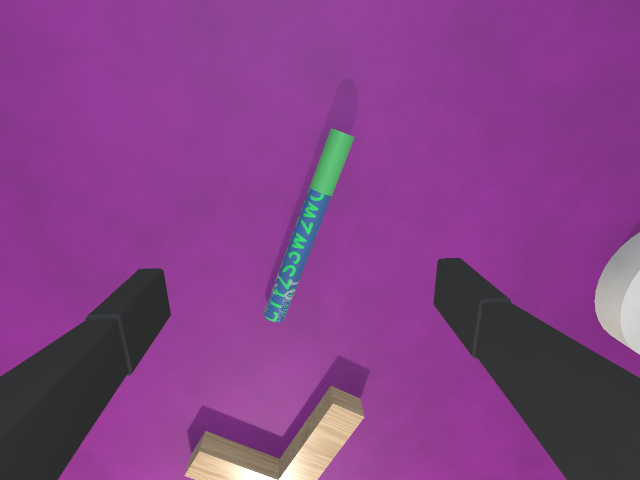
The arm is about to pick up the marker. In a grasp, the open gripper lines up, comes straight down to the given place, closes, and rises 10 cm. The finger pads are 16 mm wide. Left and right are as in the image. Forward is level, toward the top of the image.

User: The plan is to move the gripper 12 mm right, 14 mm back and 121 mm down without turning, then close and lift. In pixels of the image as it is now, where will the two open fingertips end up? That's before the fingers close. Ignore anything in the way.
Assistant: (250, 230) and (387, 226)

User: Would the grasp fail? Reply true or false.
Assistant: false
